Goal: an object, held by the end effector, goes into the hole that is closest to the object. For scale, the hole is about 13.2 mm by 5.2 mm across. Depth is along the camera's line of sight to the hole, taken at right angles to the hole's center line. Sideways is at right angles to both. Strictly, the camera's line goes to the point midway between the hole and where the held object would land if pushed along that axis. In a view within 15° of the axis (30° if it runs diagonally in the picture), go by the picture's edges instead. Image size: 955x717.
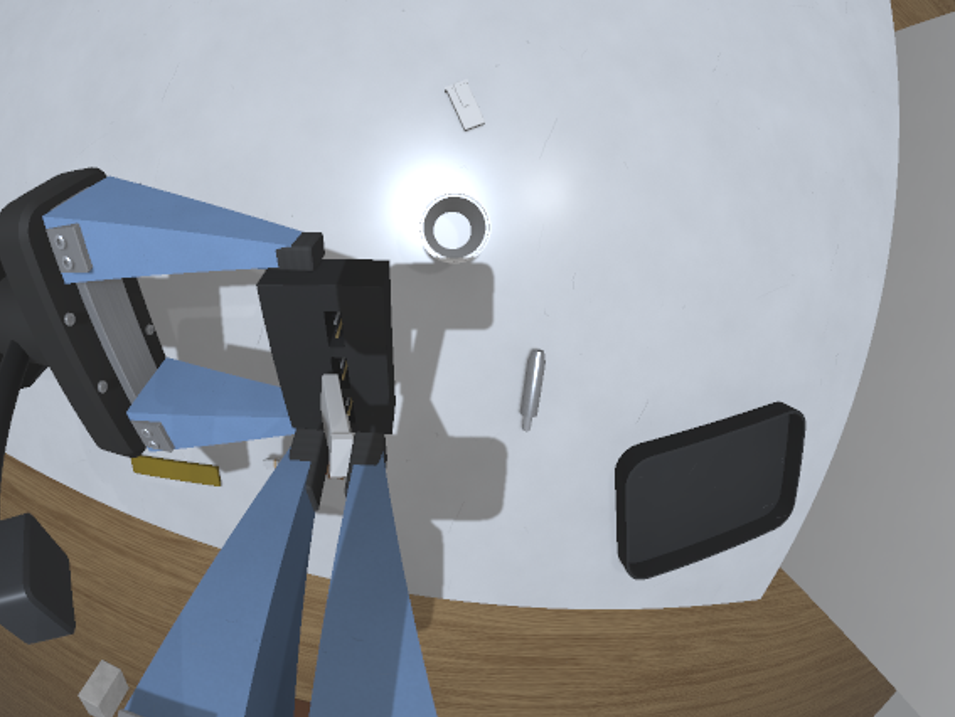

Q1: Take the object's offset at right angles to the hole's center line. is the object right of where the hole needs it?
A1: no
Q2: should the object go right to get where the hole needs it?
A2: yes
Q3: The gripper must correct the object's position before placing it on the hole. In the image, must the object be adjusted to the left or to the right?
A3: To the right
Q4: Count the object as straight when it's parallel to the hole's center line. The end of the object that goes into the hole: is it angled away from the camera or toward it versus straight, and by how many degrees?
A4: Away from the camera, 10.0°
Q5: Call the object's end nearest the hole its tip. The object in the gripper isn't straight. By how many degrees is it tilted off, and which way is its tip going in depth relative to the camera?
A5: 10.0°, tip away from the camera
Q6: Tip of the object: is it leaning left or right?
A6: Left.
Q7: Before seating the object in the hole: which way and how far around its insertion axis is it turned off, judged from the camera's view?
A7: clockwise 10.6°
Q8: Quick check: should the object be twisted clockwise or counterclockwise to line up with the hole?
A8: counterclockwise
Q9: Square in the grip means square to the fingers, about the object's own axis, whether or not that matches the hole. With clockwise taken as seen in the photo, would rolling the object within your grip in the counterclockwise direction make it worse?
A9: No
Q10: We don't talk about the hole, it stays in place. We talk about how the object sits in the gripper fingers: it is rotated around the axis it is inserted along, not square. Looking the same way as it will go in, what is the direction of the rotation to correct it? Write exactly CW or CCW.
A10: CCW
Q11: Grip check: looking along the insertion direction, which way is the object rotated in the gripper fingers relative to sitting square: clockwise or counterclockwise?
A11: Clockwise
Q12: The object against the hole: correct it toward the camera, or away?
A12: toward the camera
